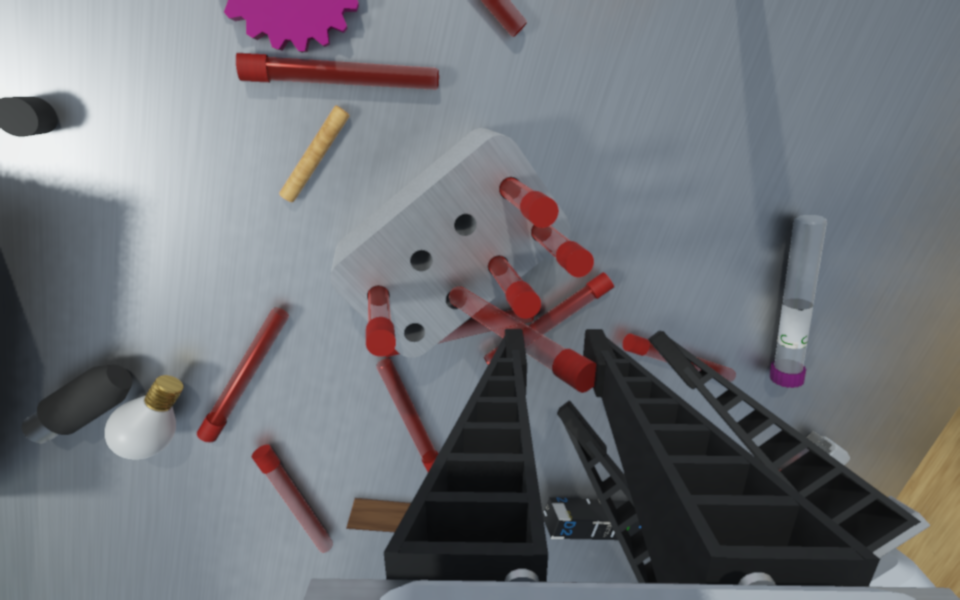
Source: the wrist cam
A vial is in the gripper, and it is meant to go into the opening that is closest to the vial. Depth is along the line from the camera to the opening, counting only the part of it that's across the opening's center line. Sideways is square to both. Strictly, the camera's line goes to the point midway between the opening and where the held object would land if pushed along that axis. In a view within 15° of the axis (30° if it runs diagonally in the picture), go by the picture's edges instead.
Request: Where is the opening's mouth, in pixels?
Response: [456, 299]
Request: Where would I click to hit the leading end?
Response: [456, 295]
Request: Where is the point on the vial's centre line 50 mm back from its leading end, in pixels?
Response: [532, 342]
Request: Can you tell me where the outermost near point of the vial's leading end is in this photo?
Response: [454, 287]
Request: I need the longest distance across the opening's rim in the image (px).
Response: 22 px
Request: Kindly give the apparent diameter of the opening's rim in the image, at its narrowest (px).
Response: 20 px
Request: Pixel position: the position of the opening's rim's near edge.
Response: [452, 290]
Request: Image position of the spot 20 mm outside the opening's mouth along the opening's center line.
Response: [464, 319]
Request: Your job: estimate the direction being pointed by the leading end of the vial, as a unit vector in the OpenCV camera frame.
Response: [-0.55, -0.34, 0.76]
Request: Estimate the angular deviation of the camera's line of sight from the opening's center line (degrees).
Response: 24°
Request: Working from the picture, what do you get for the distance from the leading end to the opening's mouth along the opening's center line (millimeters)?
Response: 2.6 mm
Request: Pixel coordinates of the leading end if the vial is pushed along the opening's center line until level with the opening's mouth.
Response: [455, 292]
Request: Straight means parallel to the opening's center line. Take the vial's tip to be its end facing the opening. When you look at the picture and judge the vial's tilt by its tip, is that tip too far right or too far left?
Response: The tip is too far left.
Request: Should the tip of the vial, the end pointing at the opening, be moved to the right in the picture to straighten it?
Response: Yes
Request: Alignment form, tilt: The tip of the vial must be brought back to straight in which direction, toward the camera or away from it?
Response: The tip must be brought back 9° away from the camera.
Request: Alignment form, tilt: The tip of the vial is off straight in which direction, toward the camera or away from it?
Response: The tip is off straight by 9° toward the camera.
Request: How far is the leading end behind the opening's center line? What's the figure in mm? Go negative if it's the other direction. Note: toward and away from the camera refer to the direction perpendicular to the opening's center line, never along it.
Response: -2.9
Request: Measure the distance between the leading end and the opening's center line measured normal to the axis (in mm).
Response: 3.1 mm
